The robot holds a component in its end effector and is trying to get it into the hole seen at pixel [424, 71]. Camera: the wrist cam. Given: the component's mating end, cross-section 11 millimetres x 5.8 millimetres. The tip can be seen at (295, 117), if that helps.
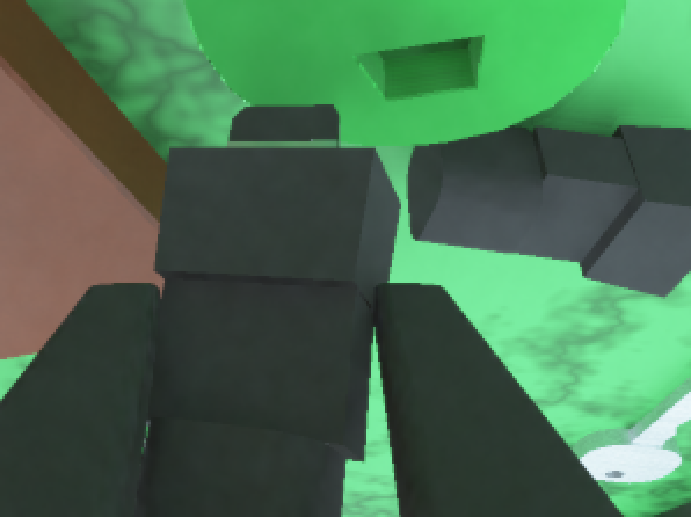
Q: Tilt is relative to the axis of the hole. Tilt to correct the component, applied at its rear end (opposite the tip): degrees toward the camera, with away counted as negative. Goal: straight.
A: 11.4°
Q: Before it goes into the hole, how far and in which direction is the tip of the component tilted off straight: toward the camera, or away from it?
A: 11.4° toward the camera
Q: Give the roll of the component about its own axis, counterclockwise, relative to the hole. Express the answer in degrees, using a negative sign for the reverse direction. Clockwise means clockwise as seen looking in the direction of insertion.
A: 0.5
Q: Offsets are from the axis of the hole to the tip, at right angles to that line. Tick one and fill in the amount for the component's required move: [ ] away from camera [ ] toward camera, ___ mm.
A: Toward camera, 2 mm
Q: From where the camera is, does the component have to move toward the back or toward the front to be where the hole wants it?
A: front
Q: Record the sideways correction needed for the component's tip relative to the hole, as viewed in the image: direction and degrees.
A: Left, 6.3°
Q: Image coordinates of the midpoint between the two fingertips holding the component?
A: (266, 300)
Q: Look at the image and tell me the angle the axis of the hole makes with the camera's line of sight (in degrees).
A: 47.9
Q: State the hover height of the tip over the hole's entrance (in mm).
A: 4
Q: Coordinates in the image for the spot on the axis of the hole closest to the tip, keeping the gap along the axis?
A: (427, 99)
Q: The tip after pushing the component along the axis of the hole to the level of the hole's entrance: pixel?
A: (296, 89)
